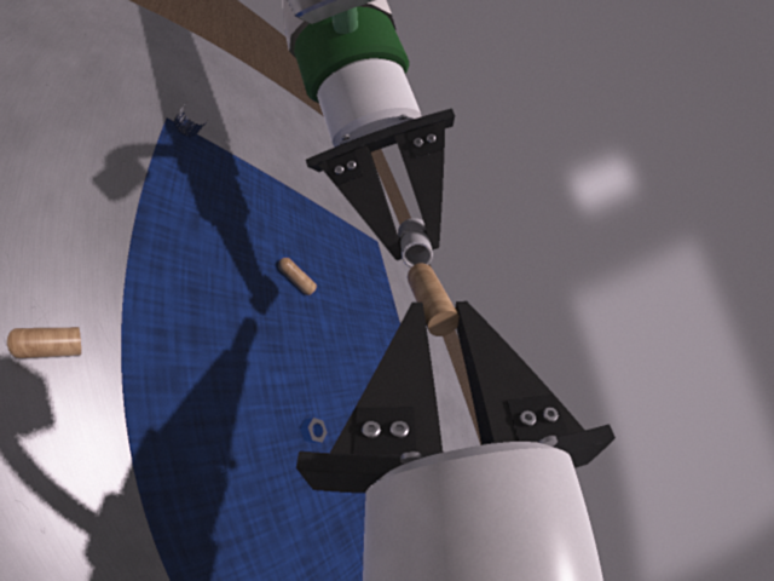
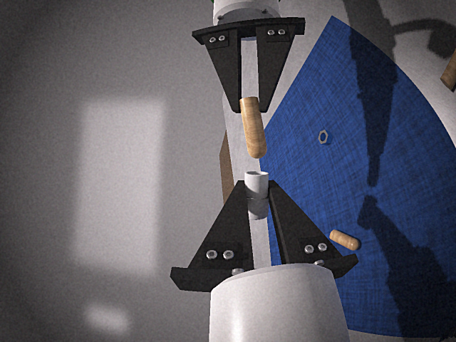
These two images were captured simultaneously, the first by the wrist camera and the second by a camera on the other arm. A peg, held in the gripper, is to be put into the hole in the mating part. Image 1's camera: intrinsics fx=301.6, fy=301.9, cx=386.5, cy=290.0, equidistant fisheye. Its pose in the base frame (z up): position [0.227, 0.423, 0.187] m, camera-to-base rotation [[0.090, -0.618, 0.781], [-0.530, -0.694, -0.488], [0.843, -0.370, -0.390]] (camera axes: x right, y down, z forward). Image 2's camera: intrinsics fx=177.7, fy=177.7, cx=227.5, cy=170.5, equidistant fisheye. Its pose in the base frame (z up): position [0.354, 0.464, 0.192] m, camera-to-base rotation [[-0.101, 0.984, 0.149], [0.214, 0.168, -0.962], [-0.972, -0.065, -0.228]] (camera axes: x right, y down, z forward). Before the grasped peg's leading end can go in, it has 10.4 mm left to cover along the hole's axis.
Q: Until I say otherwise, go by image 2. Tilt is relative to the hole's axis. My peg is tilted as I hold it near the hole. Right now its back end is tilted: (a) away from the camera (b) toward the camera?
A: a
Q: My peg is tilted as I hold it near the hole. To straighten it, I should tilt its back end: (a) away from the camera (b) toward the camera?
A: b
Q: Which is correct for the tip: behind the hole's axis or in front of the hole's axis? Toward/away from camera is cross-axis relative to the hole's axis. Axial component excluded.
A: Behind
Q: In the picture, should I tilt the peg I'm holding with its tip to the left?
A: Yes
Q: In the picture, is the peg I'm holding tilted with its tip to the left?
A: No
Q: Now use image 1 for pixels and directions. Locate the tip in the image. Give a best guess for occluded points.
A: (417, 270)
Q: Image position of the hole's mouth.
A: (417, 256)
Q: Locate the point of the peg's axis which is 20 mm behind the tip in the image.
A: (427, 291)
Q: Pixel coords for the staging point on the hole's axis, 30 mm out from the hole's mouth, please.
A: (422, 286)
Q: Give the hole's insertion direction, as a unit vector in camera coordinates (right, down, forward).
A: [0.00, -0.58, 0.82]
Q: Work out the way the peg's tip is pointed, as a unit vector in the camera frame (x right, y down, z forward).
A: [-0.18, -0.57, 0.80]
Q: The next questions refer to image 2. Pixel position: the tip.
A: (258, 158)
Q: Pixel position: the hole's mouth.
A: (256, 172)
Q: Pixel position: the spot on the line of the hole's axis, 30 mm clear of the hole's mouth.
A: (257, 131)
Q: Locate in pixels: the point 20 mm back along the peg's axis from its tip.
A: (254, 131)
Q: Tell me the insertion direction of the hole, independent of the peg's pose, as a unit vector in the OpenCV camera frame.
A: [0.00, 0.99, 0.17]
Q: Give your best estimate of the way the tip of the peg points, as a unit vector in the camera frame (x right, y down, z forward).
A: [0.17, 0.98, 0.11]
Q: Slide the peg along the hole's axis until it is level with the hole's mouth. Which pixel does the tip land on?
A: (258, 172)
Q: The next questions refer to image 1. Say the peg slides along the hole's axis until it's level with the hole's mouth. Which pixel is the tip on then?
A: (415, 260)
